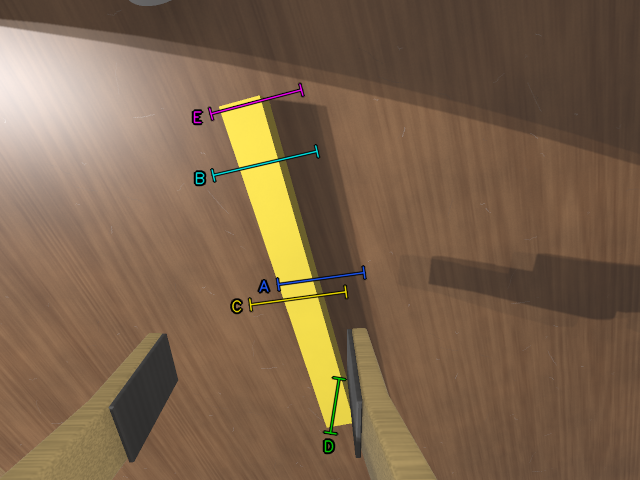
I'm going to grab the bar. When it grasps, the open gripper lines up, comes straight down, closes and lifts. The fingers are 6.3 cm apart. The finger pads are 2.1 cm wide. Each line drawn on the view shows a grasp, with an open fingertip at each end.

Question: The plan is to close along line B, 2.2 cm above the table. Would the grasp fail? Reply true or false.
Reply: false
